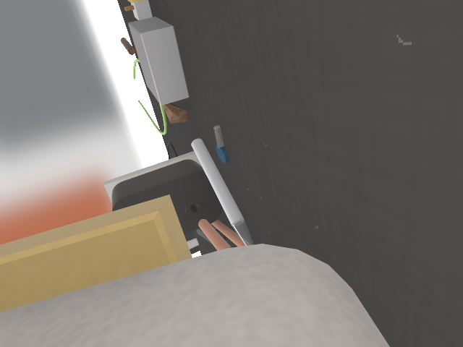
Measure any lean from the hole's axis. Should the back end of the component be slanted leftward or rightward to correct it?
It should be slanted rightward.
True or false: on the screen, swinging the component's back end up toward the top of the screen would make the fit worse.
True
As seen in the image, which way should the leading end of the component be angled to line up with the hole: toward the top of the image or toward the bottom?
top
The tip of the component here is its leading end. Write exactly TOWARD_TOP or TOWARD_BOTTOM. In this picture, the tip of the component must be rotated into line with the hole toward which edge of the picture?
TOWARD_TOP
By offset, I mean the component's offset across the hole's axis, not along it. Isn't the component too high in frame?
No
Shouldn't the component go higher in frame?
Yes
